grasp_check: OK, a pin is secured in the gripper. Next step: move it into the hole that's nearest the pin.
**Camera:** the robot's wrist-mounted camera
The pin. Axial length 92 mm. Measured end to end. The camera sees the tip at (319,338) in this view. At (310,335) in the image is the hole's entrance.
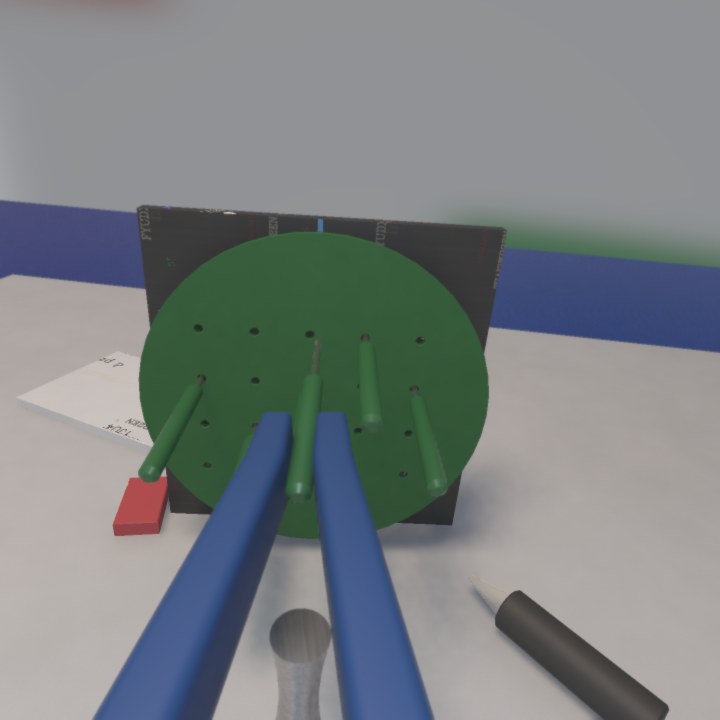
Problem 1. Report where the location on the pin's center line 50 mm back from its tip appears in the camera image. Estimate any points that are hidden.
(310,405)
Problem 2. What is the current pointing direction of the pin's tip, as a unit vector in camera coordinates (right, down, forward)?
[0.01, -0.48, 0.88]
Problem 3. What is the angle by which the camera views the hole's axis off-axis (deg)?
23°
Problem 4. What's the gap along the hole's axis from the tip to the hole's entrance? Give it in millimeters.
6.5 mm
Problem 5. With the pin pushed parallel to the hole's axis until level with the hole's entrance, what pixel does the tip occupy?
(320,332)
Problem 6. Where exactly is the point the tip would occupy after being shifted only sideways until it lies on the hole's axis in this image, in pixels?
(309,341)
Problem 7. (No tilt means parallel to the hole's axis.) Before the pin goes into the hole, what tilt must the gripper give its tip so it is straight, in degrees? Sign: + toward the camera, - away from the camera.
-3°
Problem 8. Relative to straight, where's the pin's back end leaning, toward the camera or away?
It's leaning away from the camera.
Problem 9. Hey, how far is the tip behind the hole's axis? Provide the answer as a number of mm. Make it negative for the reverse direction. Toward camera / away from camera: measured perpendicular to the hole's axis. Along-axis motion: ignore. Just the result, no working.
-2.0
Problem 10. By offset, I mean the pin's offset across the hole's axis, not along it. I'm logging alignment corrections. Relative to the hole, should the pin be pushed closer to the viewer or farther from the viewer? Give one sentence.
It should be pushed farther from the viewer.
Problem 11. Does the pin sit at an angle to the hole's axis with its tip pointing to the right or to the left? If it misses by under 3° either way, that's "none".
none
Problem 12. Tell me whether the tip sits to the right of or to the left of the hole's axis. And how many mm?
right, 3.9 mm
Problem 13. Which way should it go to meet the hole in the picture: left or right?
Left
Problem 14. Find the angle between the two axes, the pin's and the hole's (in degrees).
3°
